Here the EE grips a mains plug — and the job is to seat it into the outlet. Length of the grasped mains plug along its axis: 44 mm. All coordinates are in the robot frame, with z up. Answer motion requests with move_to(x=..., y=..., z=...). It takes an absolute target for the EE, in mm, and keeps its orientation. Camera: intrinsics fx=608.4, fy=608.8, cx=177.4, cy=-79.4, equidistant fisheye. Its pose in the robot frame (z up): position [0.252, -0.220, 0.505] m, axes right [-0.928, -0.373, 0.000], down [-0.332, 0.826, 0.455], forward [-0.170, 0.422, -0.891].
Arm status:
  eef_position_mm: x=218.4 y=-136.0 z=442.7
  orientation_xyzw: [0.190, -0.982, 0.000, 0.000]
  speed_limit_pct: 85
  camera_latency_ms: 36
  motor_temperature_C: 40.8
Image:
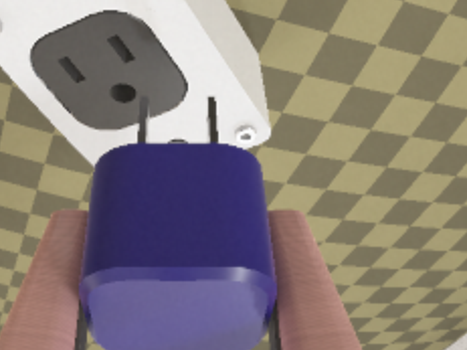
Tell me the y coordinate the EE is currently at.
-136.0 mm
